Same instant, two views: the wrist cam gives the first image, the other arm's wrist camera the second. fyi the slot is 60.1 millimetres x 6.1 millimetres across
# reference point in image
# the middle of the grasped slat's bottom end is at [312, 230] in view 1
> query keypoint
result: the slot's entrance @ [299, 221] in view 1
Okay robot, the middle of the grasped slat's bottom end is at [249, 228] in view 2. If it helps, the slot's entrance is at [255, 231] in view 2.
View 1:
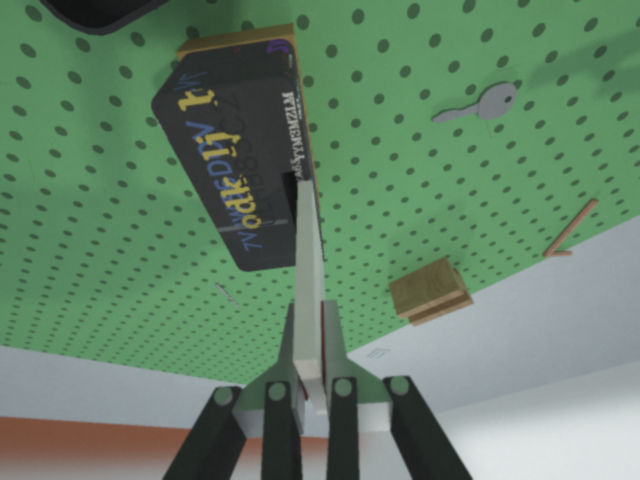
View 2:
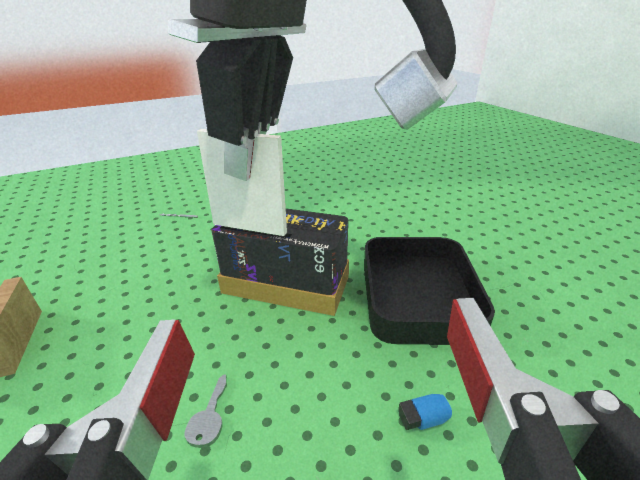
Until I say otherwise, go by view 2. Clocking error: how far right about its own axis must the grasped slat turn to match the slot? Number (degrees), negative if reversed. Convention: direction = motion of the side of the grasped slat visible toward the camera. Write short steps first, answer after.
Across its leading end, its midline runs from [215, 222] to [285, 234]
Matched to the slot, that would run from [215, 223] to [285, 233]
So it's rolled about 1° left
Final answer: 1
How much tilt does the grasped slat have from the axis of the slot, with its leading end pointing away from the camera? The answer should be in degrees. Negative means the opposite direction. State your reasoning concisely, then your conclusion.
Leading end at [249, 228]
30 mm back along its center line: [245, 192]
If it were straight, that would be at [244, 193]
The difference has a component of 0.6 px farther from the camera
At about 0.6 px/mm, that's 0.6 / 0.6 = 1.0 mm
Its rear end leans asin(1.0 / 30) = 2° that way, so its leading end points closer to the camera
Final answer: -2
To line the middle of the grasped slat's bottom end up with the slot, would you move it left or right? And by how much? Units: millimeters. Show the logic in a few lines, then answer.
Leading end at [249, 228], slot at [255, 231]
Gap along the axis ≈ 6.1 mm
Pushed straight in, it lands at [250, 235]
Its miss has a component of 5.2 px left
Scale that way ≈ 1.3 px/mm
Offset = 5.2 / 1.3 = 4.0 mm
Final answer: Right, 4.0 mm
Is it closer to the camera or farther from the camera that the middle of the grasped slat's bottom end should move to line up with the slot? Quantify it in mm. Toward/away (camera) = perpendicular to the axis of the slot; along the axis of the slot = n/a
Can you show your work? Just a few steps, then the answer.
View 2: leading end at [249, 228], slot at [255, 231]
View 1: leading end at [312, 230], slot at [299, 221]
Let g be the gap along the axis, d the offset away from view 2's camera, and s the offset to the right in view 2
s ≈ -4.0 mm
In view 2 it looks 2.5 mm out along the axis: 0.85 g + 0.52 d = 2.5
In view 1 it looks 6.5 mm across the axis (right is positive): -0.79 d - 0.61 s = 6.5
Solving: g = 6.1 mm, d = -5.1 mm
Final answer: Farther, 5.1 mm
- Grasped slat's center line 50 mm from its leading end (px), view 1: [314, 326]
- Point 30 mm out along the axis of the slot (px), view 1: [300, 270]
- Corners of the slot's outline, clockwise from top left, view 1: [280, 173], [294, 171], [313, 257], [302, 259]
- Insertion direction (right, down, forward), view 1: [-0.07, -0.74, 0.67]
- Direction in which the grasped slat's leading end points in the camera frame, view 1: [-0.03, -0.75, 0.67]
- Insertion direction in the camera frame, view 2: [0.01, 0.84, 0.54]
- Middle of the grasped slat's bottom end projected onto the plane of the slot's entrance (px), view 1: [312, 221]
